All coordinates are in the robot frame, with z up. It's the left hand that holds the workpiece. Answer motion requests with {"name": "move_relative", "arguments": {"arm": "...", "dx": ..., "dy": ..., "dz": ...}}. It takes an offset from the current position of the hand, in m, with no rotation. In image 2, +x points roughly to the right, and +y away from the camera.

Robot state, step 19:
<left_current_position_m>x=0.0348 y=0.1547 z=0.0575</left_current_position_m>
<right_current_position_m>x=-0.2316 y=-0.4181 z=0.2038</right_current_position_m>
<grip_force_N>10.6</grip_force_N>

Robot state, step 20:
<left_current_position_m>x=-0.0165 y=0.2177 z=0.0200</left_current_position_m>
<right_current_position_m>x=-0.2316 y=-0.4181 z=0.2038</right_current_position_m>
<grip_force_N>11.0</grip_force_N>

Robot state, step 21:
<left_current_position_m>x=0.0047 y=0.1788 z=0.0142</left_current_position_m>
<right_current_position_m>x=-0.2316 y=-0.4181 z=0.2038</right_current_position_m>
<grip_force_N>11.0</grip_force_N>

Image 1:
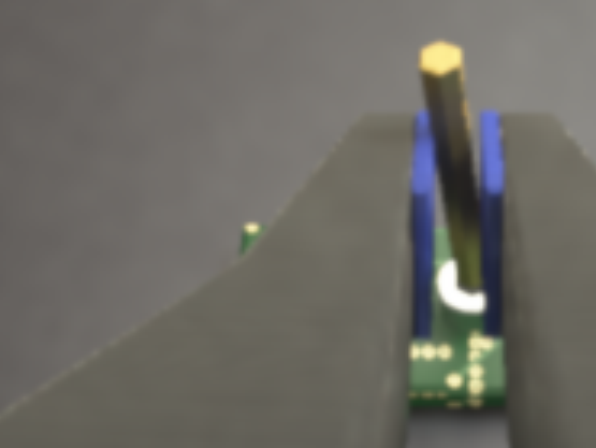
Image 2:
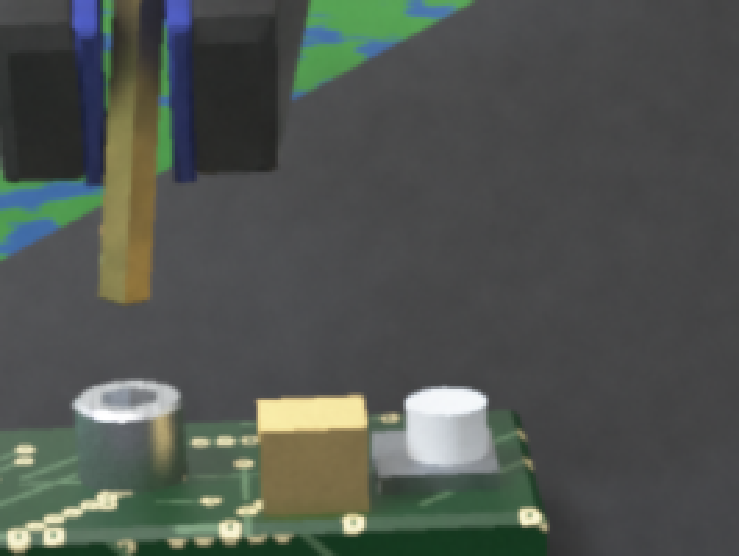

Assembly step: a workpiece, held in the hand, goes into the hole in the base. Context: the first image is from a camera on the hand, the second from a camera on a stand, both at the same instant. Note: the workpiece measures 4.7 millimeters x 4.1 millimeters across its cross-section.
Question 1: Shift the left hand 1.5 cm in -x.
{"name": "move_relative", "arguments": {"arm": "left", "dx": -0.0150, "dy": 0.0000, "dz": 0.0000}}

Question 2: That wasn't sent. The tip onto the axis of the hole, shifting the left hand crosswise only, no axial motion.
{"name": "move_relative", "arguments": {"arm": "left", "dx": 0.0000, "dy": -0.0035, "dz": 0.0000}}

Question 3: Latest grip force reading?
11.0 N
